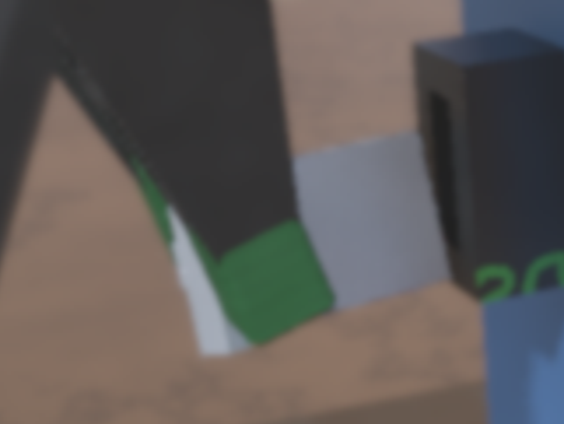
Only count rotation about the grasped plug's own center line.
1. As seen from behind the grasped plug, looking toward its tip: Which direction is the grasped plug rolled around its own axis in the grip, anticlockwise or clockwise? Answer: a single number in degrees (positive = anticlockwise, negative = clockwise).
17
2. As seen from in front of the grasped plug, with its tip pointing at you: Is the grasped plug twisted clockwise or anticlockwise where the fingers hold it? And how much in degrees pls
17° clockwise
